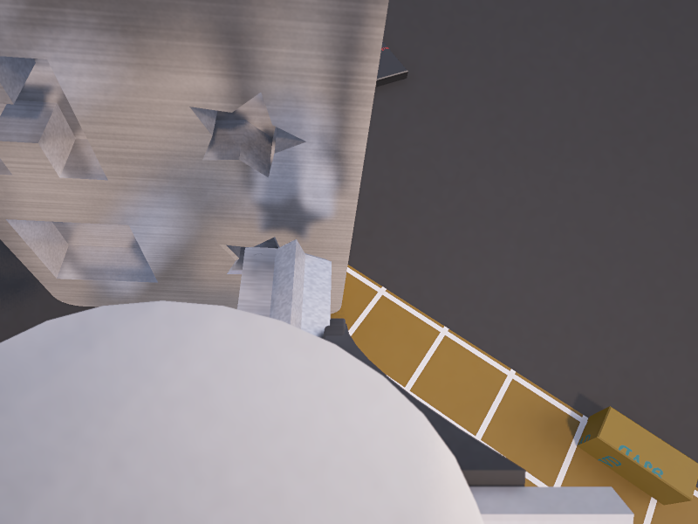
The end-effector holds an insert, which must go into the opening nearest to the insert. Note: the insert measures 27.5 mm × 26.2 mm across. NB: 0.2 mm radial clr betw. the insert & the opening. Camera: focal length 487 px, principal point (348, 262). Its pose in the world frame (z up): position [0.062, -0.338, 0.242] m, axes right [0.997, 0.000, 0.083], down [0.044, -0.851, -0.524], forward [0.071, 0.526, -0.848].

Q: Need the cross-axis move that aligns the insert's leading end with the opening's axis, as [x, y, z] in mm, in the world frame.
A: [-9.6, 0.0, -15.6]

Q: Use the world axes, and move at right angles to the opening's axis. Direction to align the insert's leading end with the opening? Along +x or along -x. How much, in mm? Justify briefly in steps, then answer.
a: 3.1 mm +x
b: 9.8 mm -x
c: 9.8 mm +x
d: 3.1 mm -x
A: Move right ≈ -8.1 mm, along [1.00, 0.00, -0.10]
Move farther from the camera ≈ 16.5 mm, along [-0.10, 0.00, -1.00]
x: -8.1 × 1.0 + 16.5 × -0.1 = -9.8 mm
Final answer: b

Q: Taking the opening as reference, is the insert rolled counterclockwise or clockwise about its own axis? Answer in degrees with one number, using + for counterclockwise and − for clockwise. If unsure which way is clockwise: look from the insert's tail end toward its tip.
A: 5

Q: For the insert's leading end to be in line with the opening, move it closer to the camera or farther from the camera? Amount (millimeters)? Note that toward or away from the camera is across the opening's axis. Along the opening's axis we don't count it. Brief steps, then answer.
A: Tip at (286, 258), opening at (262, 261)
Gap along the axis ≈ 7.9 mm
Pushed straight in, it lands at (288, 238)
Its miss has a component of 25.9 px closer to the camera
Scale that way ≈ 1.57 px/mm
Offset = 25.9 / 1.57 = 16.5 mm
Final answer: farther, 16.5 mm

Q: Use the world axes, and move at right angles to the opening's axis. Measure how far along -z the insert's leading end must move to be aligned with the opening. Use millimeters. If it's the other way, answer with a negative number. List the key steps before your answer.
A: Move right ≈ -8.1 mm, along [1.00, 0.00, -0.10]
Move farther from the camera ≈ 16.5 mm, along [-0.10, 0.00, -1.00]
z: -8.1 × -0.1 + 16.5 × -1.0 = -15.7 mm
Final answer: 15.7

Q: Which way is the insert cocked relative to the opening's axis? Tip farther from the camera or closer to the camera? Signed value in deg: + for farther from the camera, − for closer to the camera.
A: -3

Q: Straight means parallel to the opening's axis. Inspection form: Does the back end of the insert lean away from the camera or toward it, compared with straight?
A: The back end leans 3° away from the camera.

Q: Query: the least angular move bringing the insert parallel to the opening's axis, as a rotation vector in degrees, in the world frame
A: [-3, 0, 0]

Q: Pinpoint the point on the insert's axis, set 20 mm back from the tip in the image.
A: (282, 316)

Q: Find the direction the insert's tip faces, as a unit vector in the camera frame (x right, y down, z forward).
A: [0.01, -0.88, 0.48]

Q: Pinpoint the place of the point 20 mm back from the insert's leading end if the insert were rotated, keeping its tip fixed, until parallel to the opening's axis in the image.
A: (282, 315)
